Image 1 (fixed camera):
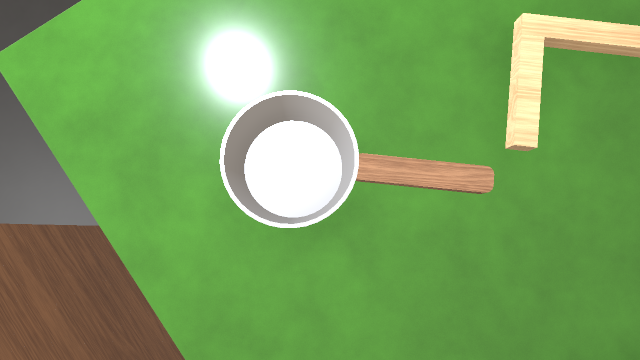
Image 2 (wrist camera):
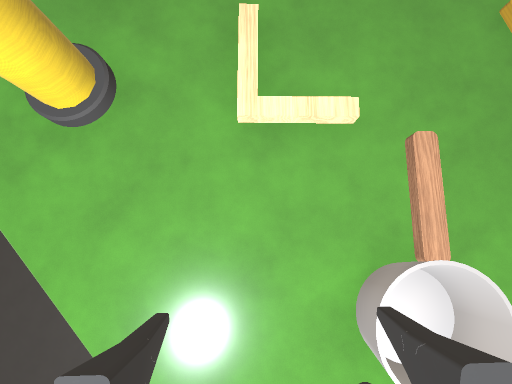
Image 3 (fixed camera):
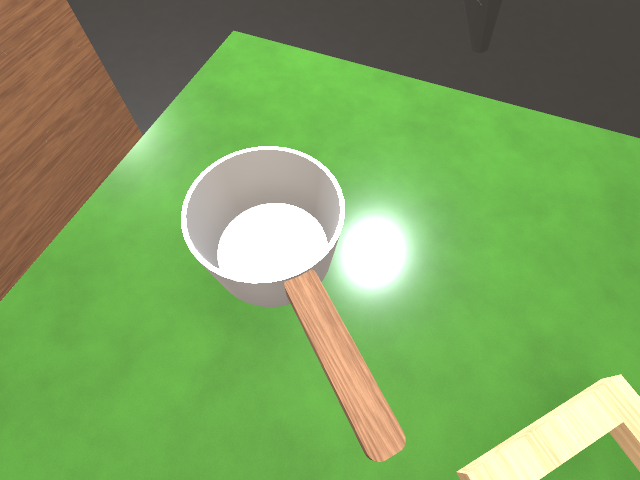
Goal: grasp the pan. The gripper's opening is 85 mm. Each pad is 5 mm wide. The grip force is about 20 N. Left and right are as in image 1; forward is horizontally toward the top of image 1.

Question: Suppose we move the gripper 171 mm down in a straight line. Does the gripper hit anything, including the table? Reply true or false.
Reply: false
